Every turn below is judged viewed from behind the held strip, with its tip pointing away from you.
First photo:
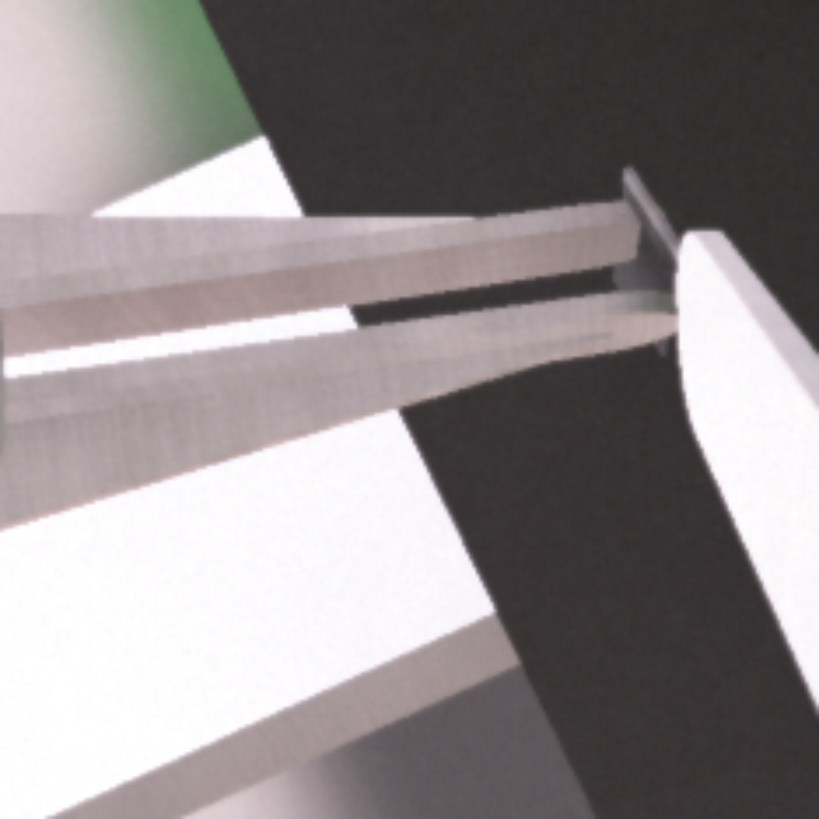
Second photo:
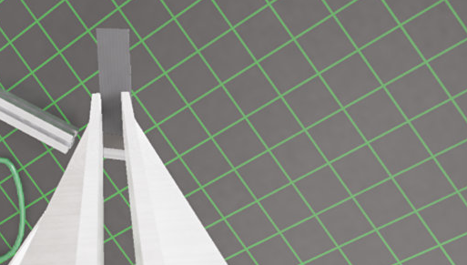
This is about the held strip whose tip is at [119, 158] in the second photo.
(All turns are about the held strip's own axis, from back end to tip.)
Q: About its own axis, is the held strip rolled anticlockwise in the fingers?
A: No
